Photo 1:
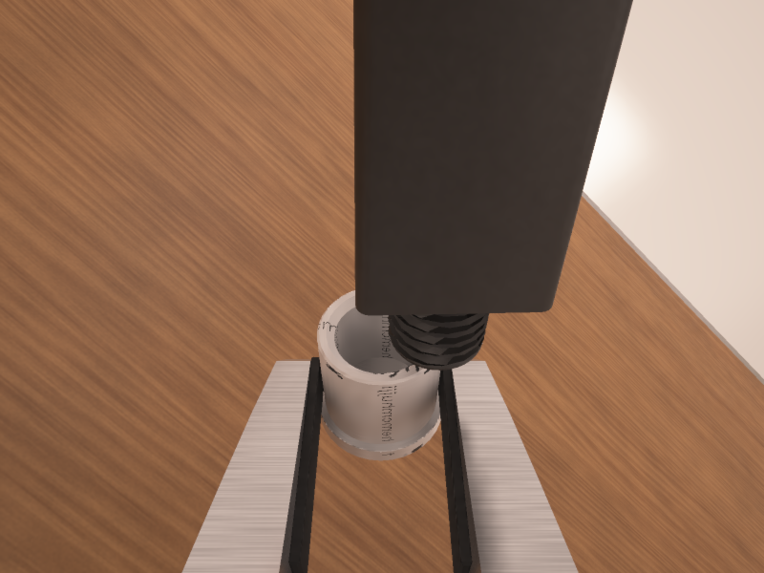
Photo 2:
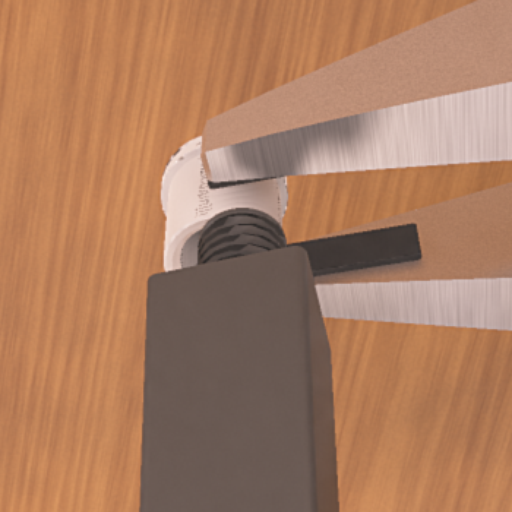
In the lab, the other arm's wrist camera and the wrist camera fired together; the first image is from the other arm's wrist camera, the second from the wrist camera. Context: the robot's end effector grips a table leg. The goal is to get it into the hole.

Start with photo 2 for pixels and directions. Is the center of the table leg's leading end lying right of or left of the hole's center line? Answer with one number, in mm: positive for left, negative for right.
-3.3
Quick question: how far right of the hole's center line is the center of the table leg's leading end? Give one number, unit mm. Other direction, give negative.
+3.3
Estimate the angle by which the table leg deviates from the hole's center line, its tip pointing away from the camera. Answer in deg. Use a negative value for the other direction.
0.0
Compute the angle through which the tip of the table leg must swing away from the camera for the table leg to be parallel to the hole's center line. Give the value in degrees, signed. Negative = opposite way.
0.0
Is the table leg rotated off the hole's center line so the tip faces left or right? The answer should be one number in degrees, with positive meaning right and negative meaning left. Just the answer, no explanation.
0.0
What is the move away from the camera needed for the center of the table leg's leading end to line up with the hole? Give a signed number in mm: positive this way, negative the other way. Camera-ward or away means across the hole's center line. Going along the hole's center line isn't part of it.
+10.1
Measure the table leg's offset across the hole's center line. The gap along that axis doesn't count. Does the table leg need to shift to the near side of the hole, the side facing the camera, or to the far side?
far
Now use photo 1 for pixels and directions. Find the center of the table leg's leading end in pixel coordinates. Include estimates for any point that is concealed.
x=436, y=333
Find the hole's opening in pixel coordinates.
x=380, y=330
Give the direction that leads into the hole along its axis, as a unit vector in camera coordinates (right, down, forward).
[0.00, 0.69, 0.72]
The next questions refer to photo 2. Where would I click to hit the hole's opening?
x=224, y=265
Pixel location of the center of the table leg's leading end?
x=242, y=242
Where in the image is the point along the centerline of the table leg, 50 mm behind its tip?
x=245, y=472
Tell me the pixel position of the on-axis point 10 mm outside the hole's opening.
x=223, y=301
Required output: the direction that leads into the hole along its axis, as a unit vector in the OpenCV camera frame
[-0.01, -0.78, 0.62]
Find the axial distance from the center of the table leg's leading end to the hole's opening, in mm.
5.9 mm
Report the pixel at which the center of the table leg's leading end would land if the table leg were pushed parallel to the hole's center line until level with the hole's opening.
x=242, y=221
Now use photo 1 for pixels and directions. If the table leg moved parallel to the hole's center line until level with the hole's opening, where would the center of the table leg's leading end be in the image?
x=433, y=355
